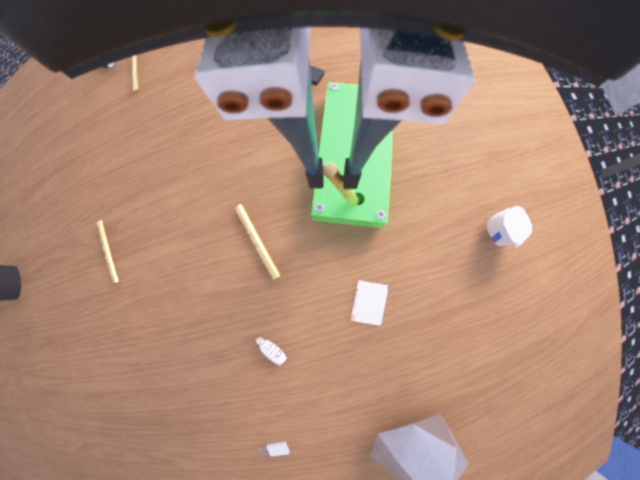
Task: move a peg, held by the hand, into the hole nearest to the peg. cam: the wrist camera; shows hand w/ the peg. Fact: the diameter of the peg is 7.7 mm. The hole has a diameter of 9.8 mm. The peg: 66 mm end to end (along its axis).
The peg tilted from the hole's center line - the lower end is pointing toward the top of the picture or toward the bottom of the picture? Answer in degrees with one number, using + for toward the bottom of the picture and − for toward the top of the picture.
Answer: 1
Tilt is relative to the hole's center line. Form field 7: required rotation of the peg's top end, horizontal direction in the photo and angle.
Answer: Right, 14°
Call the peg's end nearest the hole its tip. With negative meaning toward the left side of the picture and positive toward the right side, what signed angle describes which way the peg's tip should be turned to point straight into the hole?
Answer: -14°
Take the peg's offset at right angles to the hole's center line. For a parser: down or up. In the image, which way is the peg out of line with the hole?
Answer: down
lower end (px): x=353, y=201
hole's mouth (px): x=358, y=198
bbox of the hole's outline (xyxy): [351, 192, 365, 205]
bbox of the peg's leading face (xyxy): [348, 196, 358, 206]
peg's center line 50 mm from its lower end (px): x=337, y=179
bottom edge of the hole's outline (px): x=358, y=205
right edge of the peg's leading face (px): x=358, y=200
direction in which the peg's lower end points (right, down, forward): [0.29, 0.11, 0.95]
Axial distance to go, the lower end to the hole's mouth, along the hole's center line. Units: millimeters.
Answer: Hard to tell when looking along the axis: about 0 to 8 mm. A side view would settle it.
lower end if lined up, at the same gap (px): x=358, y=198
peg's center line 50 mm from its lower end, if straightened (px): x=359, y=180
